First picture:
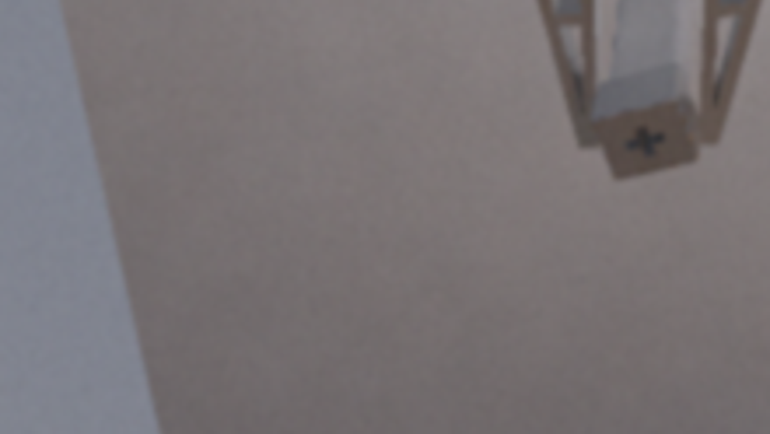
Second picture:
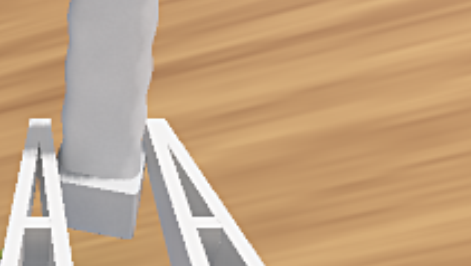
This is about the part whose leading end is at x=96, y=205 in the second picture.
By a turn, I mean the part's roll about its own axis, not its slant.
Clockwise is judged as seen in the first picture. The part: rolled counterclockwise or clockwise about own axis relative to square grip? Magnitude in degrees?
Counterclockwise, 16.1°
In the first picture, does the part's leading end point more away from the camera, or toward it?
Toward
